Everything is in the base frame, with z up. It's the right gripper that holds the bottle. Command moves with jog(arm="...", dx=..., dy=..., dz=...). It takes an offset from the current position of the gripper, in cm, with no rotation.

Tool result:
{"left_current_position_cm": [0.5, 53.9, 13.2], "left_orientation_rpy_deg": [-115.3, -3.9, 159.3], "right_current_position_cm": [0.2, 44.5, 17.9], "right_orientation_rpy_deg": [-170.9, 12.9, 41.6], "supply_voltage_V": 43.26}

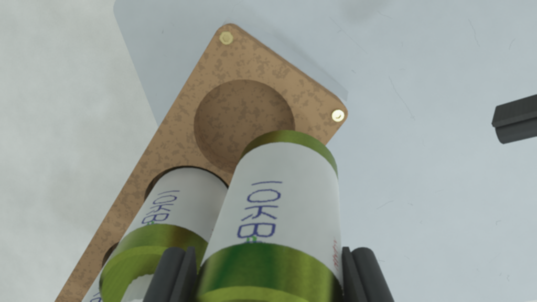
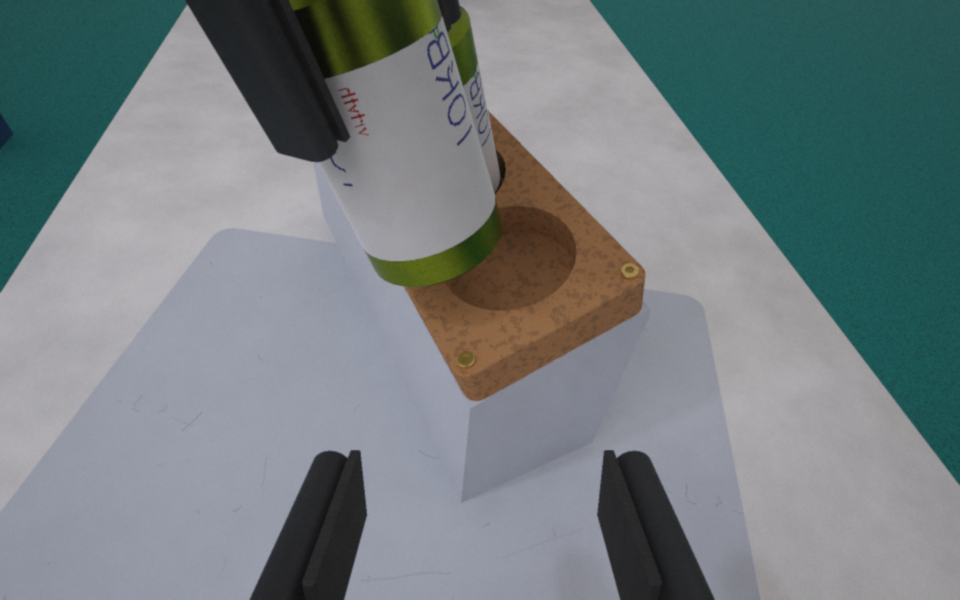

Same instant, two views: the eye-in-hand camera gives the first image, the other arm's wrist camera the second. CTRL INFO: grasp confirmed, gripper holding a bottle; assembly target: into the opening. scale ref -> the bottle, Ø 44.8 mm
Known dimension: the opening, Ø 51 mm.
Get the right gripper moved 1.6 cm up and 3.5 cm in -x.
jog(arm="right", dx=-3.5, dy=0.0, dz=1.6)
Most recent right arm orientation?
[-170.9, 12.9, 41.6]
